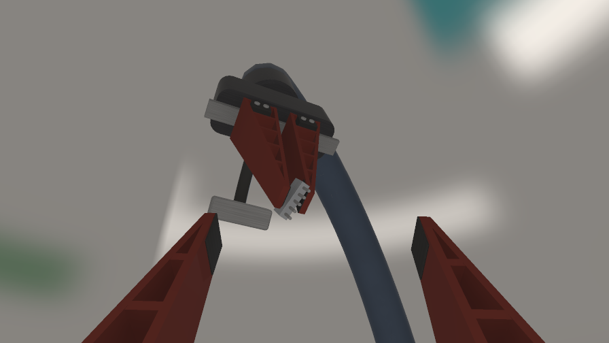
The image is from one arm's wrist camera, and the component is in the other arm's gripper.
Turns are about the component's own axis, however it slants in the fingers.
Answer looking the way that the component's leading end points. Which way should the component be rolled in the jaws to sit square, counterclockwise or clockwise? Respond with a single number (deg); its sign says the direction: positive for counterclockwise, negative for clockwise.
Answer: -20

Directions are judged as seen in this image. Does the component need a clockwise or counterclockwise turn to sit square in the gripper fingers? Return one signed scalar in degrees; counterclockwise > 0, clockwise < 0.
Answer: 20

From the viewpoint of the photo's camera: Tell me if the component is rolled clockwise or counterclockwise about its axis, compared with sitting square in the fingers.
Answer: Clockwise
